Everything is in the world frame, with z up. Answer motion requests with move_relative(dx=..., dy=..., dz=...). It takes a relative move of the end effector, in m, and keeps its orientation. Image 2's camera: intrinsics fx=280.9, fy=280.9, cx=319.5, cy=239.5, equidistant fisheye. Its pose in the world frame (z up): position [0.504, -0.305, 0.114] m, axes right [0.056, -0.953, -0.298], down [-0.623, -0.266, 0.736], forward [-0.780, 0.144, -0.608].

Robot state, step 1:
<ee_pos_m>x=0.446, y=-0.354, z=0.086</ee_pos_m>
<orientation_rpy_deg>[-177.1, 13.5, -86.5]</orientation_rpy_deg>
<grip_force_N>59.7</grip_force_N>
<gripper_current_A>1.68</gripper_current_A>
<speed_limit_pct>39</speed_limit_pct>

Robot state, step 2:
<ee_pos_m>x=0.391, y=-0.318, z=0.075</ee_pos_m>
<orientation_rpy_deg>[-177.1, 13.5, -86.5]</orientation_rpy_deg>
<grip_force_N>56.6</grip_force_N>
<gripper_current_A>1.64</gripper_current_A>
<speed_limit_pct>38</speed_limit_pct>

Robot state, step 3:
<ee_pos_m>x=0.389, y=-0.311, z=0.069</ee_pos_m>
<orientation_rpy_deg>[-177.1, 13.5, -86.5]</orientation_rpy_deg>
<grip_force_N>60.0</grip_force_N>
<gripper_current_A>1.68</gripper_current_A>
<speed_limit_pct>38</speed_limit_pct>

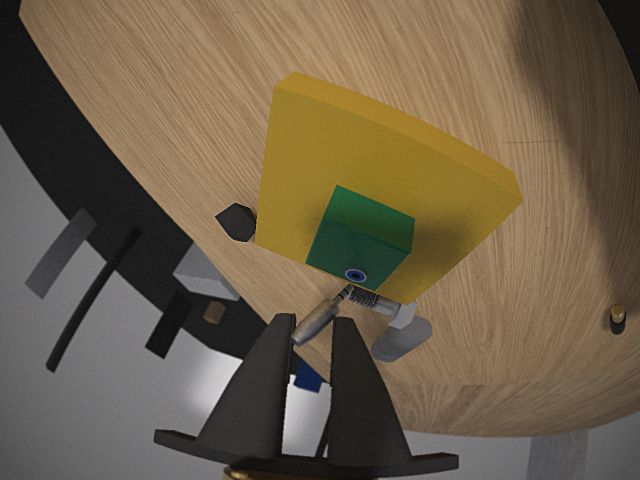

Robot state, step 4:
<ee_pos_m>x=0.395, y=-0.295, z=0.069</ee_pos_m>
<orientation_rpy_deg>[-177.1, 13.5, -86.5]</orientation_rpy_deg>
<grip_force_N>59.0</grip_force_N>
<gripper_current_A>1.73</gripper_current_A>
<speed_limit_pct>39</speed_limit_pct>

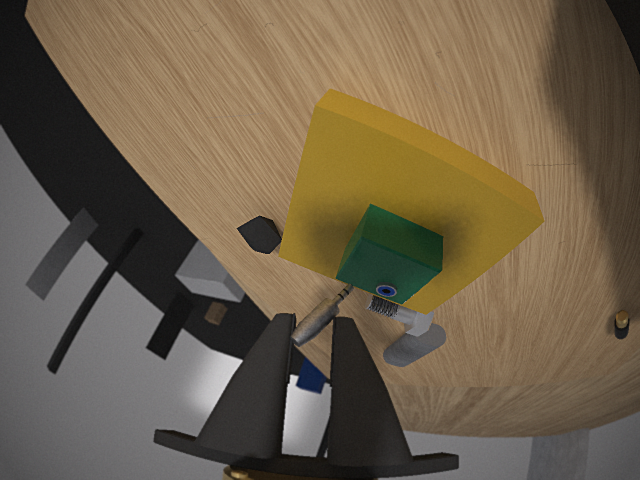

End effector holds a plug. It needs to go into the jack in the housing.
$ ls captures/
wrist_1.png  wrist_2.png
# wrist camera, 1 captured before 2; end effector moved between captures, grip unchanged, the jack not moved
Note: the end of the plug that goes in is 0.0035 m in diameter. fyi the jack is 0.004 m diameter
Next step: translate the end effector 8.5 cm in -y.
move_relative(dx=0.000, dy=-0.085, dz=0.000)
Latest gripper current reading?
1.73 A
